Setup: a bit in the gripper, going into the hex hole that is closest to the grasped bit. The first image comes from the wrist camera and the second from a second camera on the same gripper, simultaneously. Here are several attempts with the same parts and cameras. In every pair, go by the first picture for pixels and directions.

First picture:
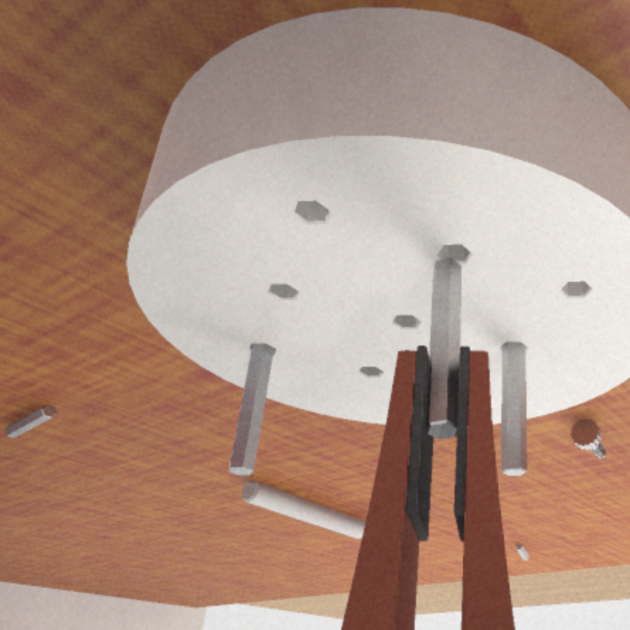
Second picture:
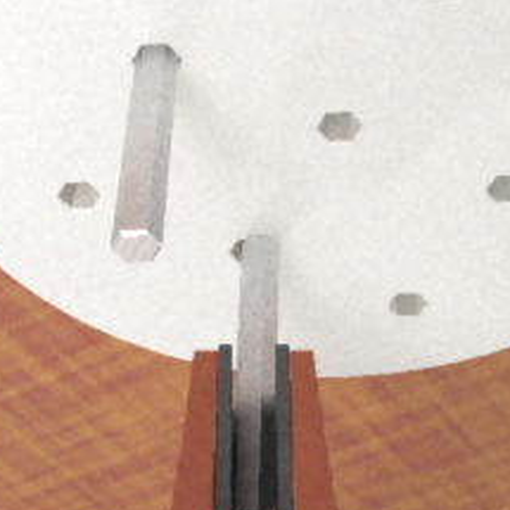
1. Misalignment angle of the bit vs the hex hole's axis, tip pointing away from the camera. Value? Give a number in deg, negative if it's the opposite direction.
12

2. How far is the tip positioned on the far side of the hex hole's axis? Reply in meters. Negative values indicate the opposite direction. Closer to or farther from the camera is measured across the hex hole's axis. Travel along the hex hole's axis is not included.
0.0027

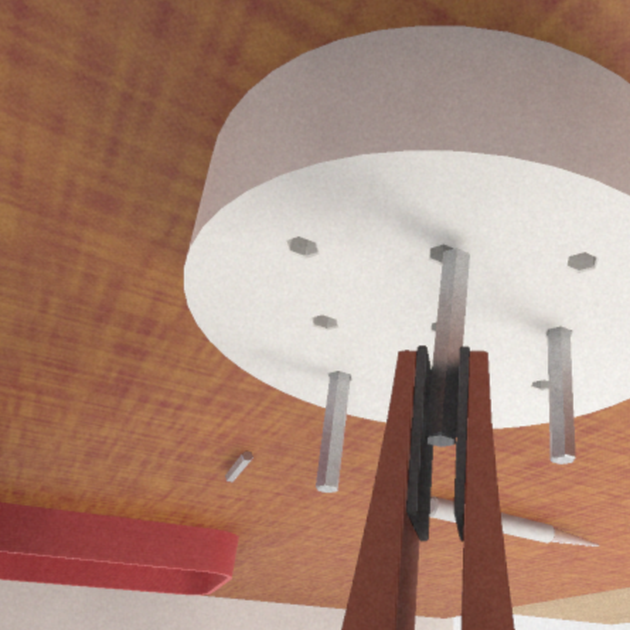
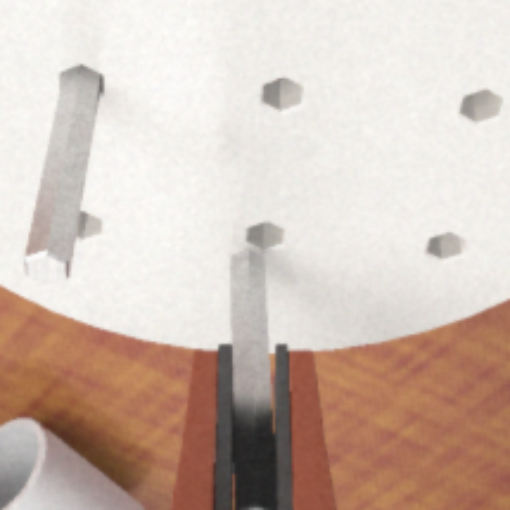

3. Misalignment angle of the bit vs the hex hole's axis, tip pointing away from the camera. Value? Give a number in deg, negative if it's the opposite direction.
2

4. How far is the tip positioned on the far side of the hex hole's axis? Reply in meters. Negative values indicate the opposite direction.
-0.0023

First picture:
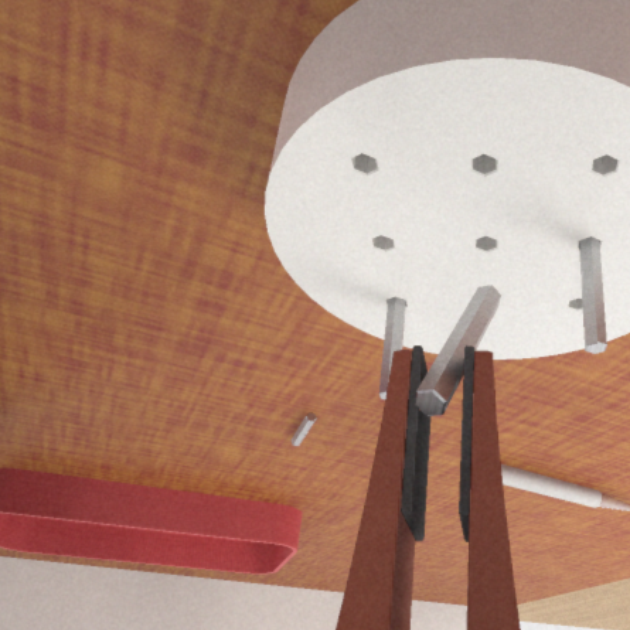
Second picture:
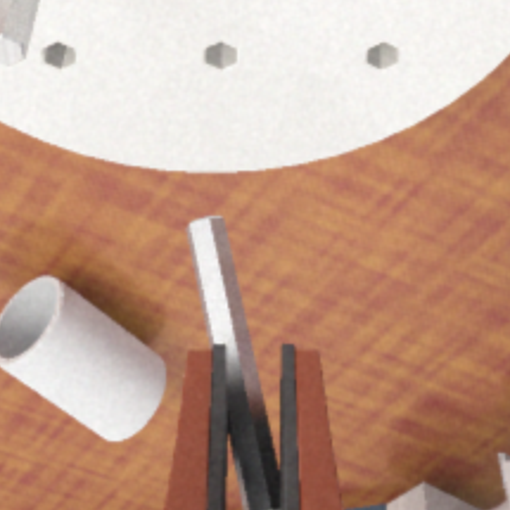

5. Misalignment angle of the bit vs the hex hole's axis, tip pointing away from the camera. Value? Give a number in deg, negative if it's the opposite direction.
28

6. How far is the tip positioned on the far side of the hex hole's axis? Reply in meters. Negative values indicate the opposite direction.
0.0000

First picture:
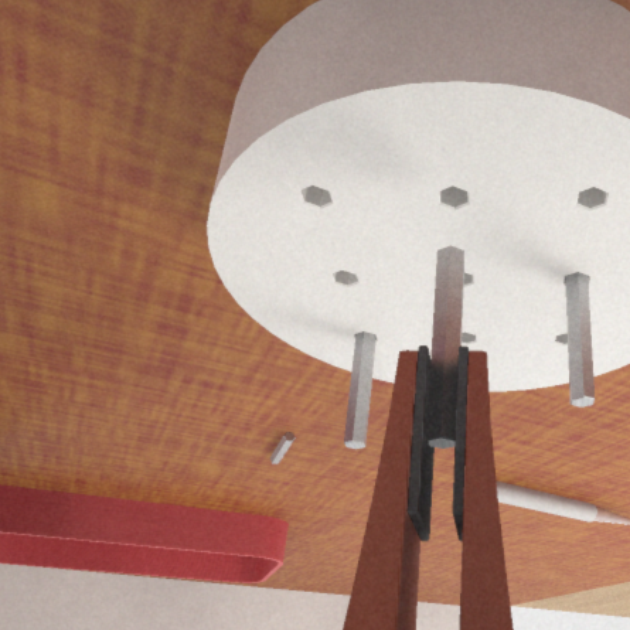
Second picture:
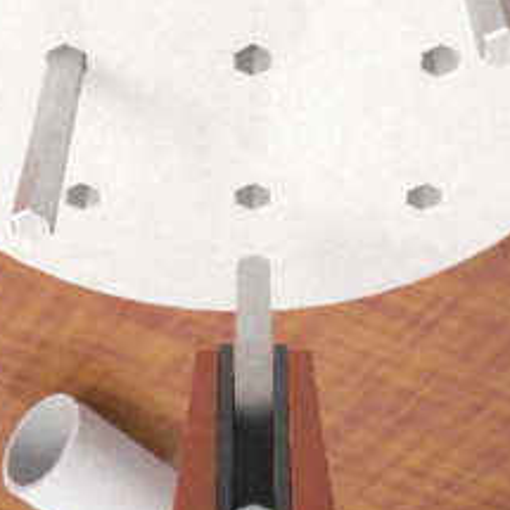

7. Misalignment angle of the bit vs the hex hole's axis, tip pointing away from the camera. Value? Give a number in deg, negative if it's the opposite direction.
0

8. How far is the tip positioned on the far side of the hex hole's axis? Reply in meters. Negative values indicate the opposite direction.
0.0000
